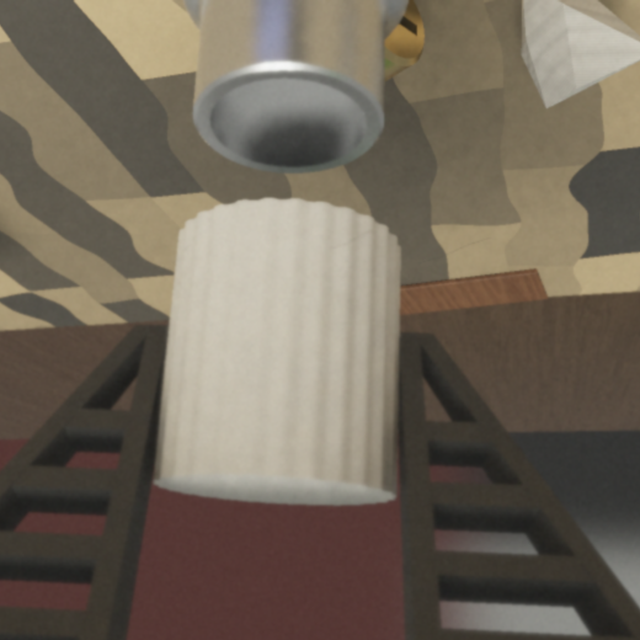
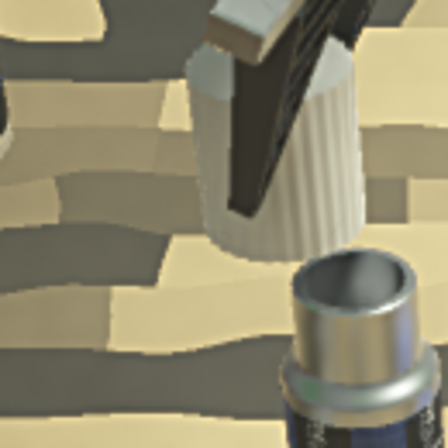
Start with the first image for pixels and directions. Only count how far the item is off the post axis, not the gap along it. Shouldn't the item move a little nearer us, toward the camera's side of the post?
Yes
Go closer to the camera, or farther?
Closer.
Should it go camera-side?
Yes.
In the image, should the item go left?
Yes
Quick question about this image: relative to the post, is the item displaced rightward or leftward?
It's displaced rightward.
